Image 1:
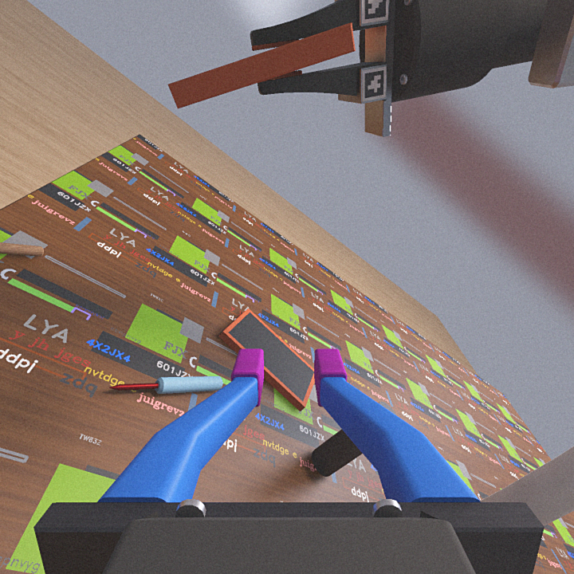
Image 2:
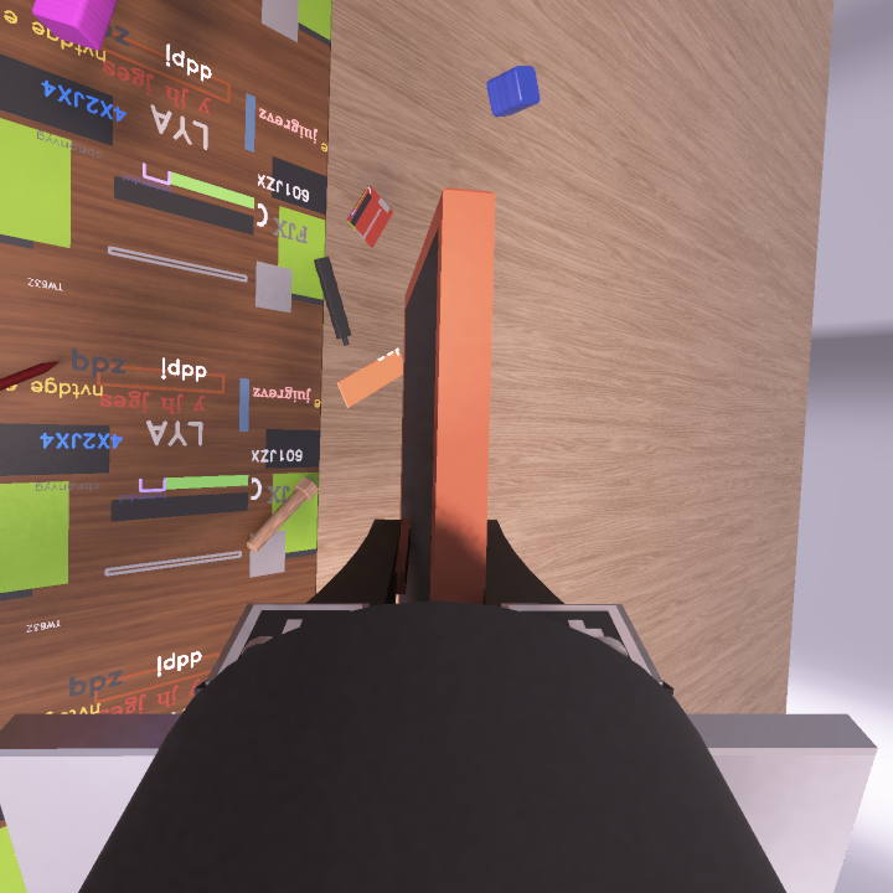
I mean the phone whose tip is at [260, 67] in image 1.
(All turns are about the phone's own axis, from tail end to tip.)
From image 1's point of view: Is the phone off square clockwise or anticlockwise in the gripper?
Anticlockwise
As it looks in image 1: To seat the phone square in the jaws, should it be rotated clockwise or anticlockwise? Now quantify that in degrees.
8° clockwise
